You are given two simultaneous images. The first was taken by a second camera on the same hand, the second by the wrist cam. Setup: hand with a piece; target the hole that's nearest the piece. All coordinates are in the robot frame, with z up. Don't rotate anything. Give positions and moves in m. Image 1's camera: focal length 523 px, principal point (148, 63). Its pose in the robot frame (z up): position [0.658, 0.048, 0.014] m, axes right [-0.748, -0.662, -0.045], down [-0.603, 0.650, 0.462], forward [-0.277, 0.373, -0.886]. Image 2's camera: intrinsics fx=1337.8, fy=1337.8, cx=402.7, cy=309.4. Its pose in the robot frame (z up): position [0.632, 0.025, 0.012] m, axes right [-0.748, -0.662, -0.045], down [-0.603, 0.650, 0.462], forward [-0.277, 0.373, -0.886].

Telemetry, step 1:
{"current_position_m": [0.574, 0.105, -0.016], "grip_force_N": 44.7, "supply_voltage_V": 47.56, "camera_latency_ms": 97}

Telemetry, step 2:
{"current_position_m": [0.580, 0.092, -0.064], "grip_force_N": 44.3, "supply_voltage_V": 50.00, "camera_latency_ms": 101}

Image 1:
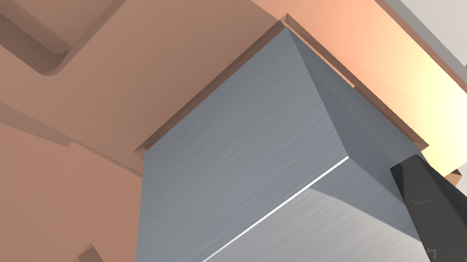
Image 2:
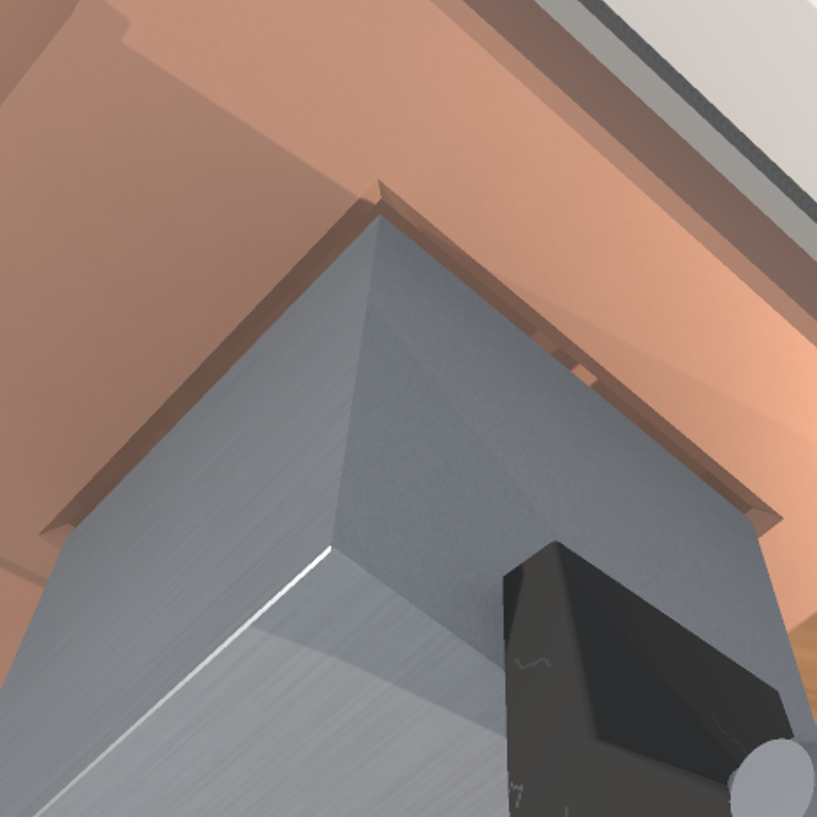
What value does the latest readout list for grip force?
44.3 N
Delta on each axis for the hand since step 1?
[0.006, -0.013, -0.048]
